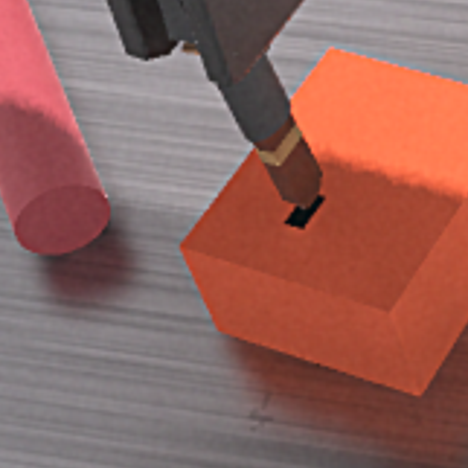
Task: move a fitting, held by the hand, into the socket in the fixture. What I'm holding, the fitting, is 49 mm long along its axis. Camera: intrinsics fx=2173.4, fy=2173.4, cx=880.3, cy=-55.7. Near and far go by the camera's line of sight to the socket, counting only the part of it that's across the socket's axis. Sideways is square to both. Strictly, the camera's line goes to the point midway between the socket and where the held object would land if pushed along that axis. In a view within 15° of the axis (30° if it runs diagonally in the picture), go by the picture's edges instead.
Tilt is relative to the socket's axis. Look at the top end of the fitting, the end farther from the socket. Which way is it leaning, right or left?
Left

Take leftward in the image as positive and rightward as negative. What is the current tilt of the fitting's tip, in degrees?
-5°

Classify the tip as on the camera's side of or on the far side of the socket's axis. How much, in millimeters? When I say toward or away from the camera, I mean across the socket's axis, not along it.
far side, 1.1 mm

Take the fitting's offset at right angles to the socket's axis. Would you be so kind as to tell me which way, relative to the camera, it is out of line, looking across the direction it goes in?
Away from the camera

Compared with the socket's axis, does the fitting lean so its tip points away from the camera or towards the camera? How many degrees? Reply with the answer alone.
towards, 5°

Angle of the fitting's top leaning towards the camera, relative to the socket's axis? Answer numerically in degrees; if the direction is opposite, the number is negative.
-5

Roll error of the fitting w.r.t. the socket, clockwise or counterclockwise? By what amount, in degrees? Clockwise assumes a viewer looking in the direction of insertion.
0°

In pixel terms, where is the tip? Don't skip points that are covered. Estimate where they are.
(309, 199)

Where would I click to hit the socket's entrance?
(304, 210)

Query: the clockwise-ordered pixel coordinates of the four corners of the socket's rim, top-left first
(306, 191), (326, 197), (303, 229), (283, 223)

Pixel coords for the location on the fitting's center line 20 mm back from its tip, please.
(249, 84)

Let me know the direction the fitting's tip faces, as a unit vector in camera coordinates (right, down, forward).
[0.17, 0.73, 0.66]

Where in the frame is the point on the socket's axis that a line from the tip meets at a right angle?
(304, 209)

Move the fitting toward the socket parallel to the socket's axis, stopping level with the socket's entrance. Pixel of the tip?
(310, 200)

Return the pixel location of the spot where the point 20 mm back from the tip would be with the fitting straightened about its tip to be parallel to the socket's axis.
(266, 88)
